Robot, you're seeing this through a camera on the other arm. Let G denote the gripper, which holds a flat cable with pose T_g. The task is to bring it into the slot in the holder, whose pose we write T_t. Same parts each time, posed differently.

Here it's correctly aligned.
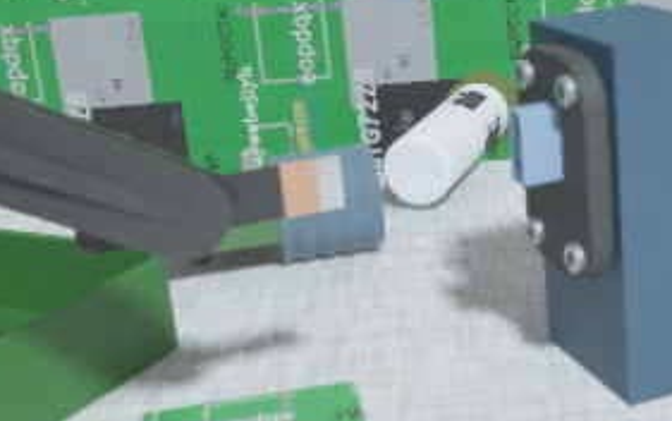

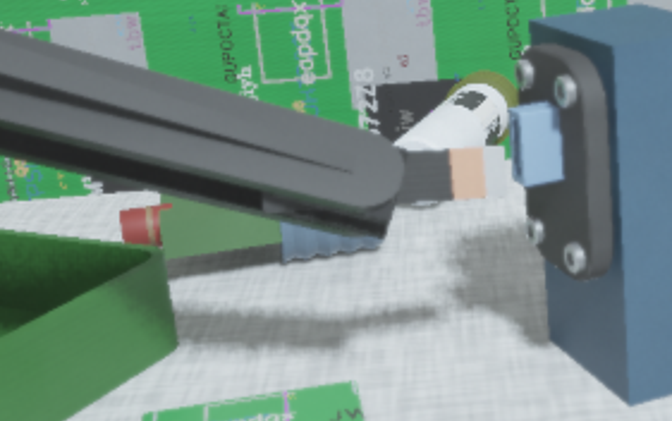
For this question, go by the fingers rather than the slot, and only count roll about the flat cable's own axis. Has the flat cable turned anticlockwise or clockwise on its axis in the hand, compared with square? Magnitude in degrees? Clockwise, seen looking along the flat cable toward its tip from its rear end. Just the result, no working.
clockwise, 22.2°
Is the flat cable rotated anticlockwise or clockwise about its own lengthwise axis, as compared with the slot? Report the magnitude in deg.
anticlockwise, 19.7°
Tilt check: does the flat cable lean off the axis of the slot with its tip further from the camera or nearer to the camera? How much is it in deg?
nearer, 0.2°
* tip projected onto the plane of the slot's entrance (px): (517, 168)
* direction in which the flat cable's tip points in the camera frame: [0.93, -0.06, 0.36]
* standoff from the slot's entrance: 2 mm

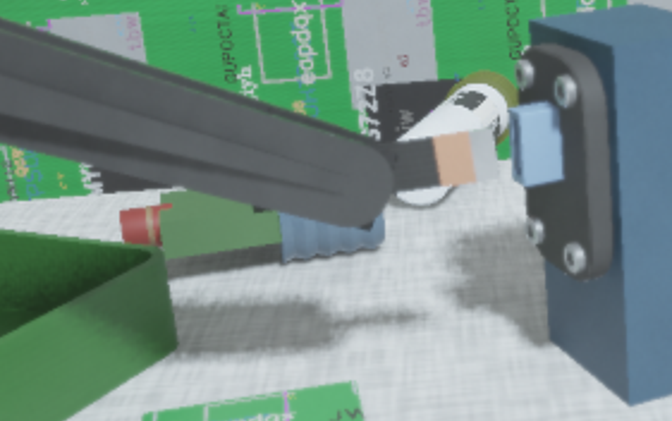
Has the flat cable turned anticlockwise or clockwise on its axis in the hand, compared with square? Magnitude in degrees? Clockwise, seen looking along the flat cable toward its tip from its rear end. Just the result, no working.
anticlockwise, 1.1°
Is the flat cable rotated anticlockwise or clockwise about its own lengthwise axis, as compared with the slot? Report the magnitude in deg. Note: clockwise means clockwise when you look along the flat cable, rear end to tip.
0.0°
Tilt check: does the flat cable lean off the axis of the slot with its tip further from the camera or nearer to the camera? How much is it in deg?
nearer, 24.2°
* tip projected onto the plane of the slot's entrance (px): (530, 146)
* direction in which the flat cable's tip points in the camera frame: [0.99, -0.14, -0.05]
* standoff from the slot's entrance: 6 mm

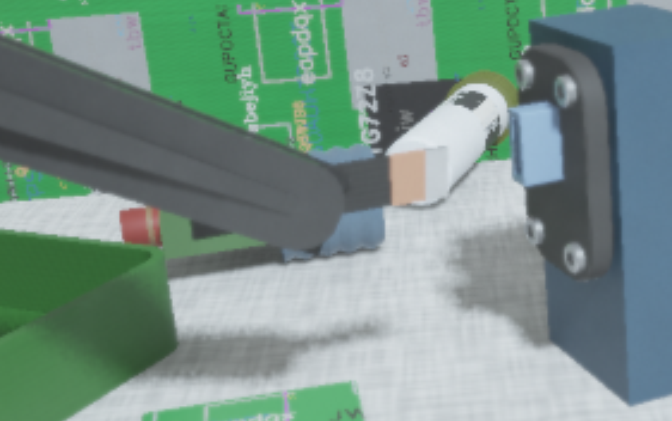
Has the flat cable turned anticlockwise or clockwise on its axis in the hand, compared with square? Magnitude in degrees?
clockwise, 8.8°
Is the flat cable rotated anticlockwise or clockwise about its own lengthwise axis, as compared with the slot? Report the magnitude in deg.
clockwise, 8.8°
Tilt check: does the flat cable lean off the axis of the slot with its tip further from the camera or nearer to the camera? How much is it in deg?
further, 1.2°
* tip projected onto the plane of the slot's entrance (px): (528, 155)
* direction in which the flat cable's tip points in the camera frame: [0.91, -0.16, 0.38]
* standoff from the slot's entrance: 15 mm

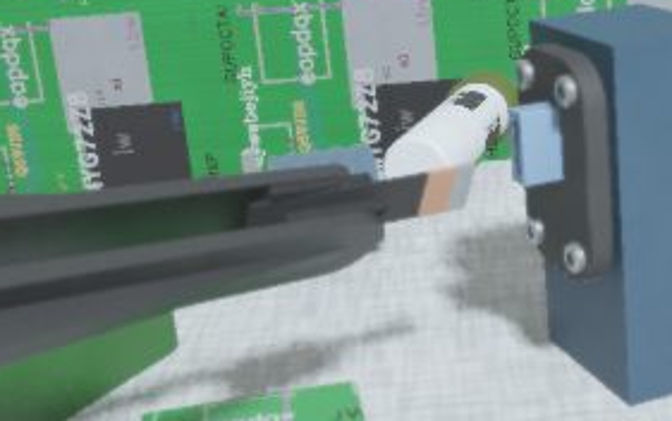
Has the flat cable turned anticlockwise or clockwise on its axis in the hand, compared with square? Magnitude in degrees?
anticlockwise, 19.9°
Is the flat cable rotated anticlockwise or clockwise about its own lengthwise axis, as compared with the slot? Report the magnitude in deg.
clockwise, 22.0°
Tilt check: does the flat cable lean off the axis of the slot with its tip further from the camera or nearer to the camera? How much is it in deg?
further, 17.6°
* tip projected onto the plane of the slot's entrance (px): (524, 174)
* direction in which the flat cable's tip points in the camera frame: [0.76, -0.16, 0.63]
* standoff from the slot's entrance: 11 mm
